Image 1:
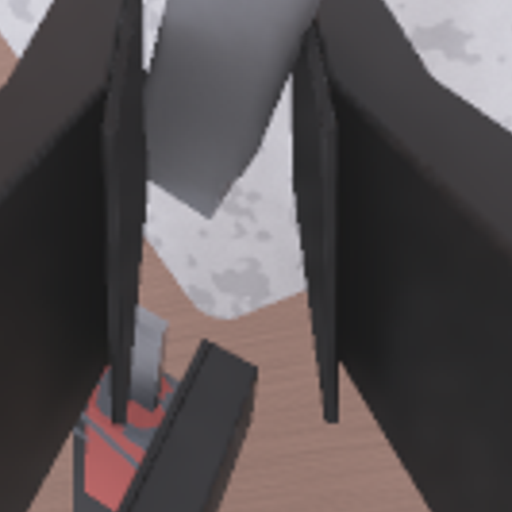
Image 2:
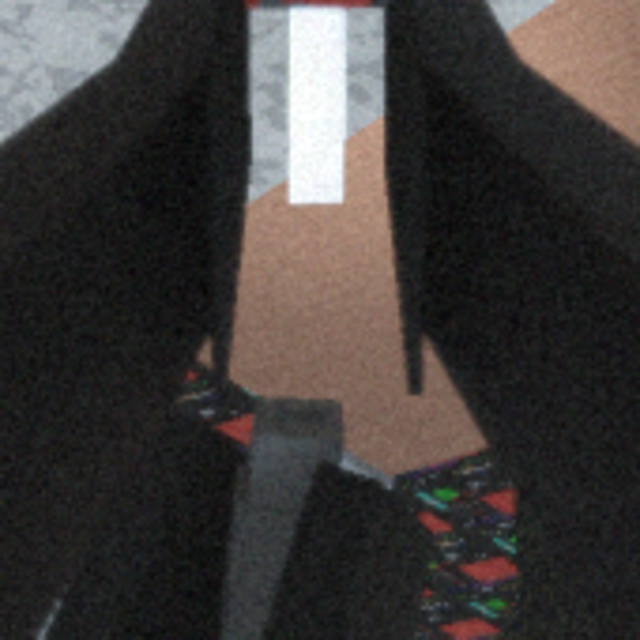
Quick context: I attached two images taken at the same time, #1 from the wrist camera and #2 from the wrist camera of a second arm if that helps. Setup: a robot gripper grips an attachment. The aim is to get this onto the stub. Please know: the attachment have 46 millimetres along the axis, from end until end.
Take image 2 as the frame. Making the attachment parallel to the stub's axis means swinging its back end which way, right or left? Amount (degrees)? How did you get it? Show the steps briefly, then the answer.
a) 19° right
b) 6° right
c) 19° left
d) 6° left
Leading end at [299, 416]
20 mm back along its center line: [280, 563]
If it were straight, that would be at [299, 563]
The difference has a component of 19.5 px left
At about 8.98 px/mm, that's 19.5 / 8.98 = 2.2 mm
Its back end leans asin(2.2 / 20) = 6° that way, so its leading end points right
Final answer: b

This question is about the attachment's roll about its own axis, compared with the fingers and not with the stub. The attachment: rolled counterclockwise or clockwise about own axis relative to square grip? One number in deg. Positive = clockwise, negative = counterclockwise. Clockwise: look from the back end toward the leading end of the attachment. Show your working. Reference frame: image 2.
Across its leading end, its midline runs from [255, 414] to [343, 418]
Square in the fingers, that would run from [261, 397] to [339, 436]
So it's rolled about 31° clockwise
Final answer: 31

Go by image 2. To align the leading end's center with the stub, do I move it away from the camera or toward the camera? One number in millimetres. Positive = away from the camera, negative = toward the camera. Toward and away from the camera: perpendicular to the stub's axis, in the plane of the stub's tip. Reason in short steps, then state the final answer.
Image 2: leading end at [299, 416], stub at [315, 197]
Image 1: leading end at [183, 173], stub at [145, 316]
Let g be the gap along the axis, d the offset away from image 2's camera, and s the offset to the right in image 2
s ≈ -1.6 mm
In image 2 it looks 22.2 mm out along the axis: 0.82 g - 0.57 d = 22.2
In image 1 it looks 13.6 mm out along the axis: 0.41 g + 0.83 d + 0.37 s = 13.6
Solving: g = 29.0 mm, d = 2.8 mm
Final answer: -2.8

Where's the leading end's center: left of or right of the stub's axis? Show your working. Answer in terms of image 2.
Leading end at [299, 416], stub at [315, 197]
Gap along the axis ≈ 29.0 mm
Pushed straight on, it lands at [300, 181]
Its miss has a component of 15.7 px left
Scale that way ≈ 9.99 px/mm
Offset = 15.7 / 9.99 = 1.6 mm
Final answer: left
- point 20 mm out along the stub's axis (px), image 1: [153, 231]
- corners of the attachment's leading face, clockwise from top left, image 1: [159, 126], [238, 176], [209, 222], [128, 169]
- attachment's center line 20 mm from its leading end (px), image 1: [218, 69]
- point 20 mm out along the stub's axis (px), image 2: [314, 365]
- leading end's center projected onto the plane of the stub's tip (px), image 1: [168, 303]
